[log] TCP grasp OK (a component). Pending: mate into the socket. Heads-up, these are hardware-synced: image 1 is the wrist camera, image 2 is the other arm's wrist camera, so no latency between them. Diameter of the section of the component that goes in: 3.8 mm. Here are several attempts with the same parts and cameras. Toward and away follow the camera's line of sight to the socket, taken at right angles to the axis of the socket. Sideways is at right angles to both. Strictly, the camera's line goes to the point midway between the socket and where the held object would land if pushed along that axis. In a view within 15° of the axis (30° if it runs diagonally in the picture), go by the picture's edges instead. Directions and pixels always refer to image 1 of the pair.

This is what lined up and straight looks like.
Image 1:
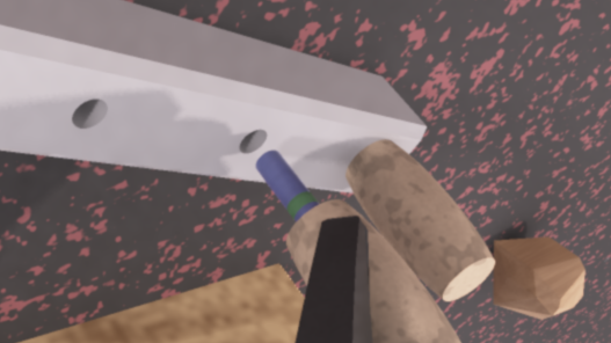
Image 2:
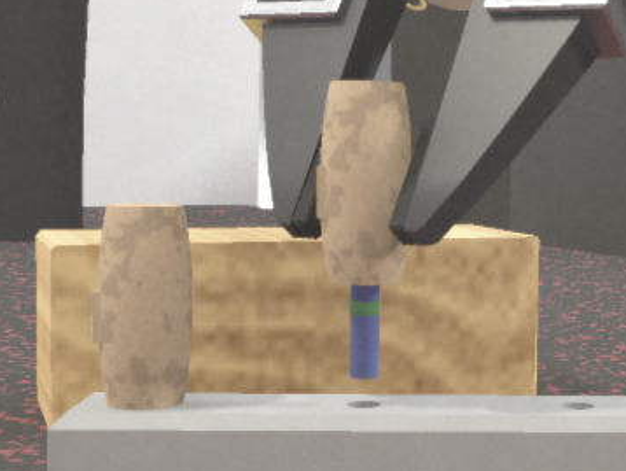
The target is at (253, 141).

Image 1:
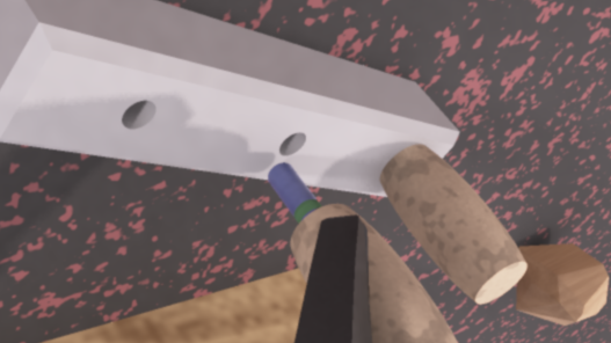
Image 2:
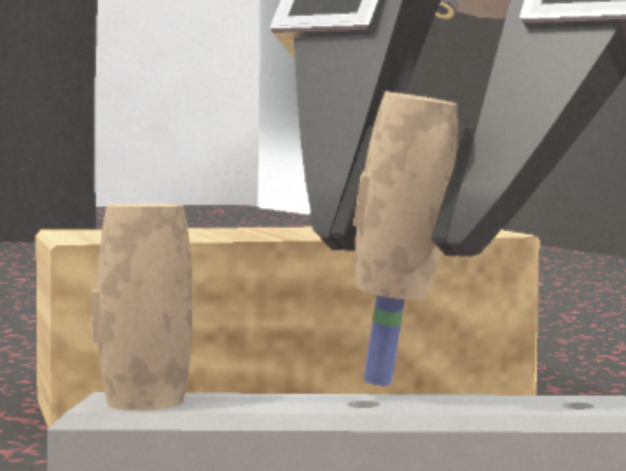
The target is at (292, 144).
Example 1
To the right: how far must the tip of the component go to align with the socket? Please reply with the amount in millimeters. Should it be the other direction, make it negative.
3.8
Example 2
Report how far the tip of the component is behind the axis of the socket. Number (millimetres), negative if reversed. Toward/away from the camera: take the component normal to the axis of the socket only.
0.2

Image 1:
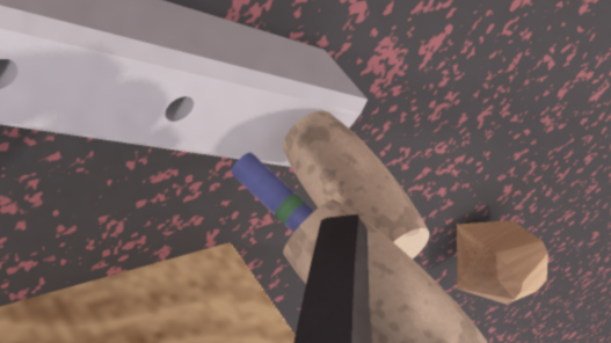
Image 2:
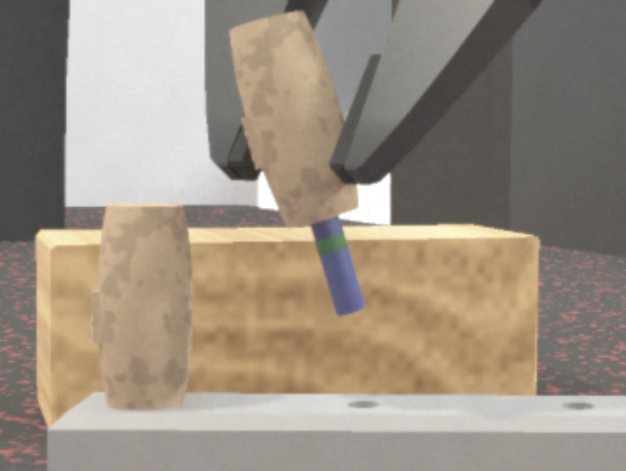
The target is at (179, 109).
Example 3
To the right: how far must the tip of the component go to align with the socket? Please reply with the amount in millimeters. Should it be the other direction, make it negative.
-2.4

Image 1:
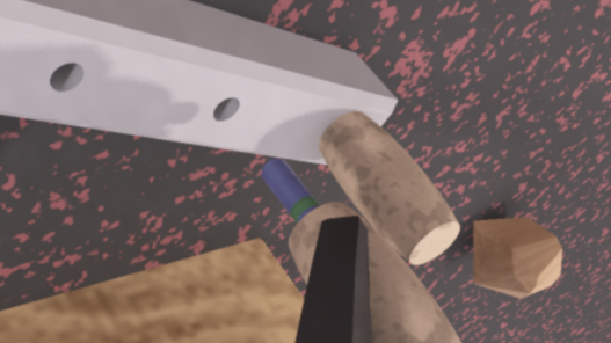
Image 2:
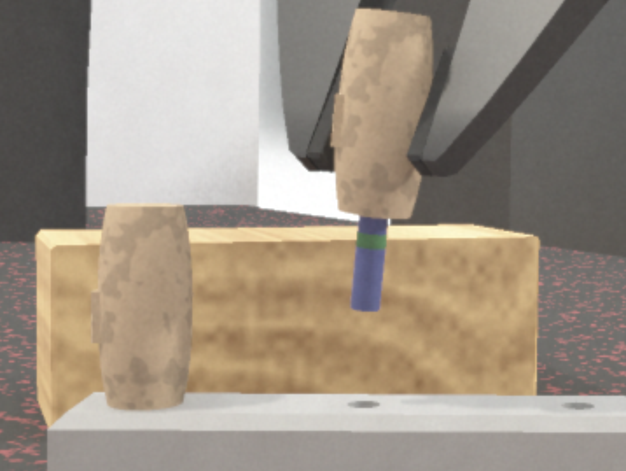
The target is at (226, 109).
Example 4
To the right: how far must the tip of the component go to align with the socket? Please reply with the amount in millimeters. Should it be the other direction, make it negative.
-0.1
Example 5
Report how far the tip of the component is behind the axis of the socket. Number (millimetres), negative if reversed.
-0.1

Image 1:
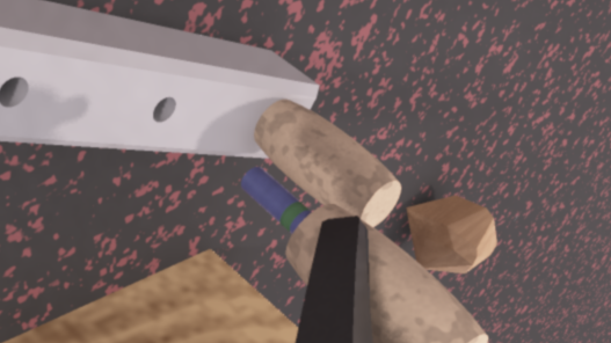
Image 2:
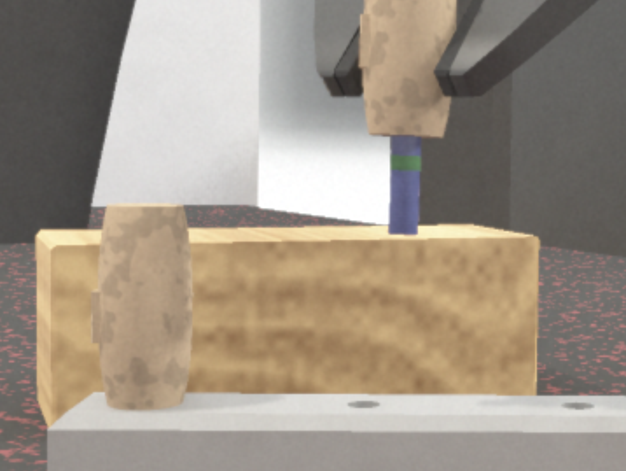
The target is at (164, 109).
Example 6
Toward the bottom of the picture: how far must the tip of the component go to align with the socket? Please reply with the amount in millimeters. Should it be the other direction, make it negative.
0.4
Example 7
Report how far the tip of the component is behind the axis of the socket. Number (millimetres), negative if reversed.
-5.4

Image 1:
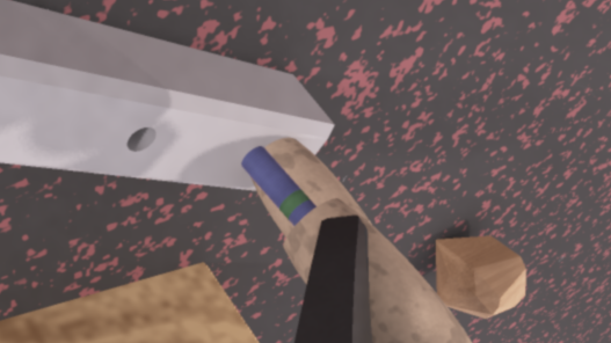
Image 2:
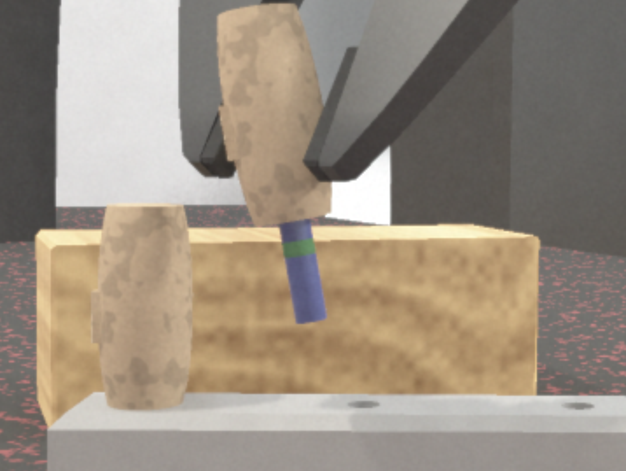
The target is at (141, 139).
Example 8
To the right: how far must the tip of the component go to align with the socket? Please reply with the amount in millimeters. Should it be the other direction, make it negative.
-10.6
